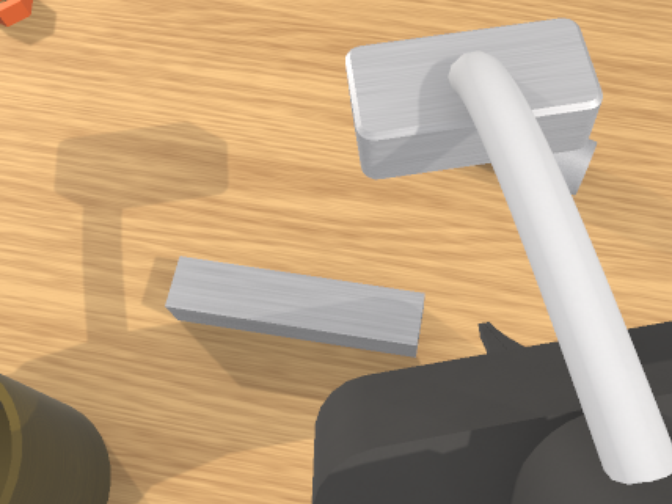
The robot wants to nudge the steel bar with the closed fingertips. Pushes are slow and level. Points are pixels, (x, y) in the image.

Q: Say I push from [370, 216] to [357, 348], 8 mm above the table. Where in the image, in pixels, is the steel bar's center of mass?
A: [298, 307]

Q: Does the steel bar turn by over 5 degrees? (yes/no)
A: yes
